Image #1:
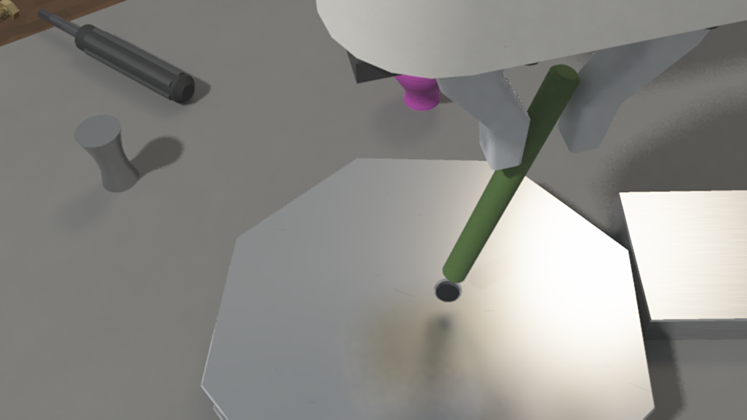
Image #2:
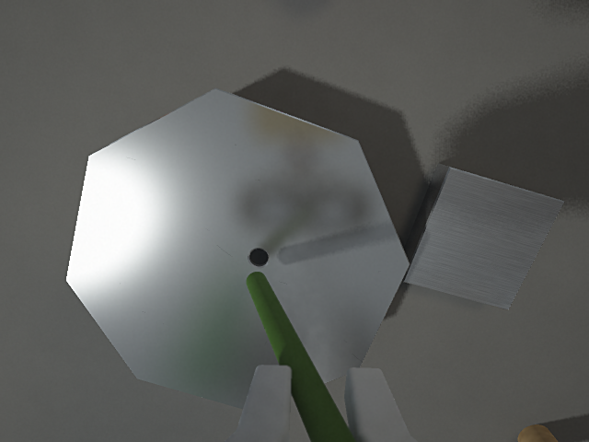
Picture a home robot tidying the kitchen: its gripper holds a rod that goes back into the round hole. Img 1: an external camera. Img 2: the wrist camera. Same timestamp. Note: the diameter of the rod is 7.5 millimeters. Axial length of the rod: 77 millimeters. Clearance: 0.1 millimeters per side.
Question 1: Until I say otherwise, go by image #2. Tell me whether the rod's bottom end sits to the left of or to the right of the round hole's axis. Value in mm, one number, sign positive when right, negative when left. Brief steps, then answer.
Tip at (255, 279), round hole at (258, 258)
Gap along the axis ≈ 13.1 mm
Pushed straight in, it lands at (259, 265)
Its miss has a component of 2.3 px right
Scale that way ≈ 2.5 px/mm
Offset = 2.3 / 2.5 = 0.9 mm
Answer: 0.9
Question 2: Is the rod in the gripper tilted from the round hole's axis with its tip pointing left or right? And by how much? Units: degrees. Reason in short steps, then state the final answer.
Tip at (255, 279)
50 mm back along its center line: (298, 369)
If it were straight, that would be at (230, 375)
The difference has a component of 64.4 px right
At about 4.24 px/mm, that's 64.4 / 4.24 = 15.2 mm
Its back end leans asin(15.2 / 50) = 18° that way, so its tip points left
Answer: Left, 18°
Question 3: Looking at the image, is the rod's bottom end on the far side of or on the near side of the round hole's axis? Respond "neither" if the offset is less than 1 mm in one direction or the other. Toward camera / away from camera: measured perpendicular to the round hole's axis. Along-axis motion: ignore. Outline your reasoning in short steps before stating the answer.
Image #2: tip at (255, 279), round hole at (258, 258)
Image #1: tip at (452, 275), round hole at (447, 290)
Let g be the gap along the axis, d the offset away from image #2's camera, and s the offset to the right in image #2
s ≈ 0.9 mm
In image #2 it looks 7.9 mm out along the axis: 0.4 g + 0.92 d - 0.01 s = 7.9
In image #1 it looks 4.6 mm out along the axis: 0.53 g - 0.84 d + 0.09 s = 4.6
Solving: g = 13.1 mm, d = 2.9 mm
Answer: Far side
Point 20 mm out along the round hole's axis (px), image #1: (449, 253)
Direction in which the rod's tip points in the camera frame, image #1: [-0.26, 0.66, 0.71]
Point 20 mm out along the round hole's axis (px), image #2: (252, 280)
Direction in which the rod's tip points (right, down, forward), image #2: [-0.30, -0.28, 0.91]
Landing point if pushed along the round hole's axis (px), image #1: (451, 298)
